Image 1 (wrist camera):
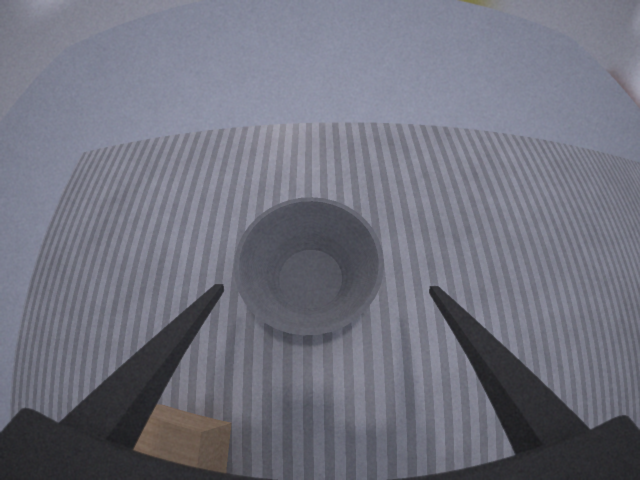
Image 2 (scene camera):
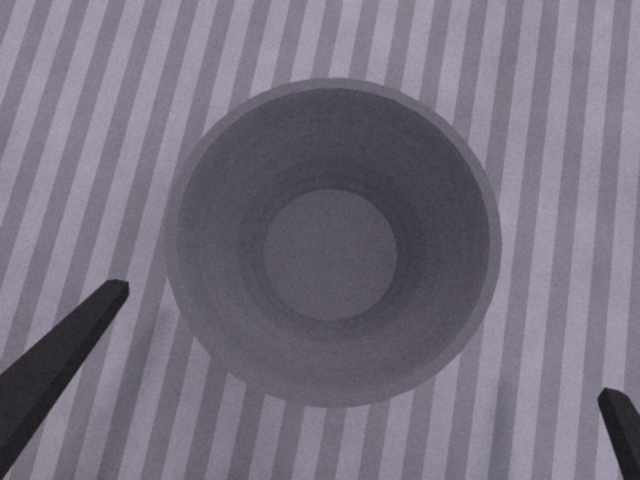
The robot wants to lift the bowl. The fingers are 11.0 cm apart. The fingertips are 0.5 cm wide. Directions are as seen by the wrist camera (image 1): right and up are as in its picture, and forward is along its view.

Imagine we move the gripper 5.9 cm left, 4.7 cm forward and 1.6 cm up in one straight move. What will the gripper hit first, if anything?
Nothing

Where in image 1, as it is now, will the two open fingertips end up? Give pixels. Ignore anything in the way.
(168, 253) and (318, 255)
